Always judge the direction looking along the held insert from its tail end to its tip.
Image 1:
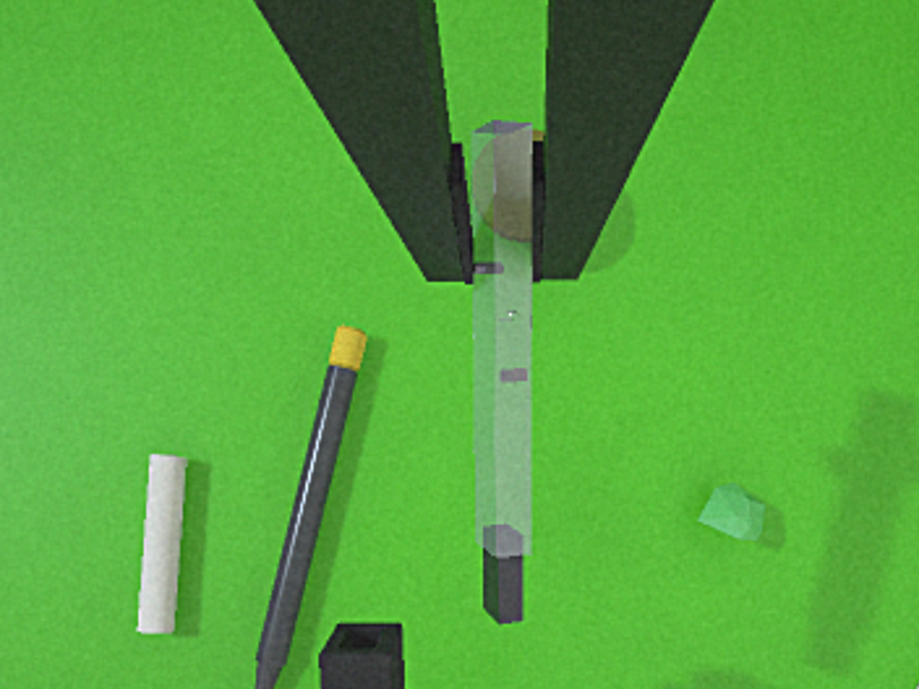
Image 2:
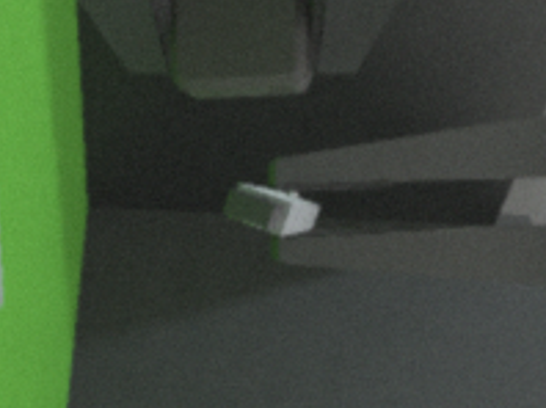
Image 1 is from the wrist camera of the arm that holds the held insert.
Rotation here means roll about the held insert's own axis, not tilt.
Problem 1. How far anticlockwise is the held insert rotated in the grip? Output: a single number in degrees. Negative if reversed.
22

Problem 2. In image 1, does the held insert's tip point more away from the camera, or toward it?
Away
